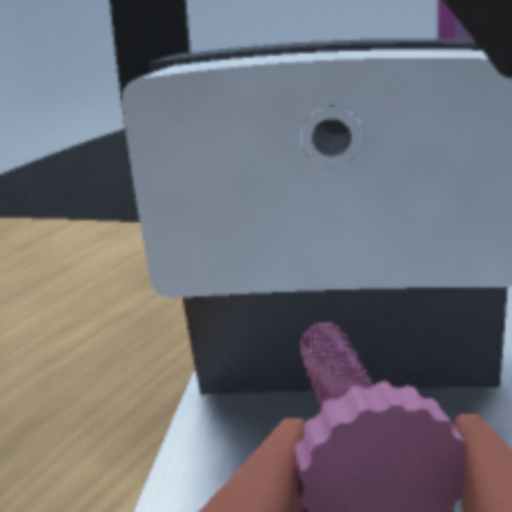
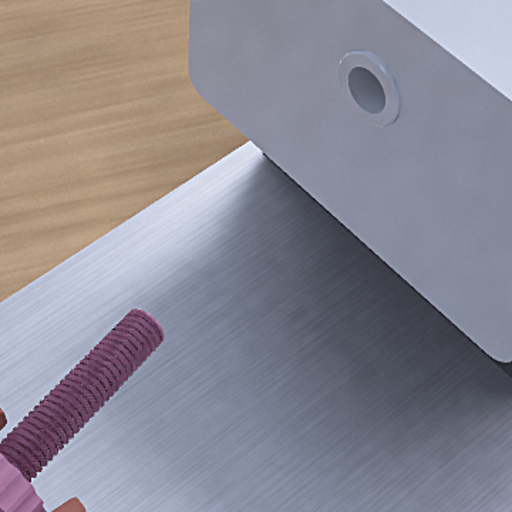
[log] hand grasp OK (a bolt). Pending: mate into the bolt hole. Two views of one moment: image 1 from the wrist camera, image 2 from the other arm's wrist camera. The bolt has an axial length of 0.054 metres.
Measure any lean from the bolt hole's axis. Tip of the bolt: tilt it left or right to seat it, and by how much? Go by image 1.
Right by 11.1°
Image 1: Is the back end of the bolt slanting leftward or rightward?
It slants rightward.
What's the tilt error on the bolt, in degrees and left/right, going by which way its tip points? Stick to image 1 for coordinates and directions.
11.1° left
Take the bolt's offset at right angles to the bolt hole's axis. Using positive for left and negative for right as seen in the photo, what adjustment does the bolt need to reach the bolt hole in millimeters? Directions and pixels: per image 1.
+6.7 mm
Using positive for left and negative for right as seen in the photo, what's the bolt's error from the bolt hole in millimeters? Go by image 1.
-6.7 mm
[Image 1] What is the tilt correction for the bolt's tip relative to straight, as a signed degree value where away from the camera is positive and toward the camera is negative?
-9.4°
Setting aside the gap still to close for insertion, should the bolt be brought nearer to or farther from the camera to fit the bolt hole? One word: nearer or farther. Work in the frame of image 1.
nearer
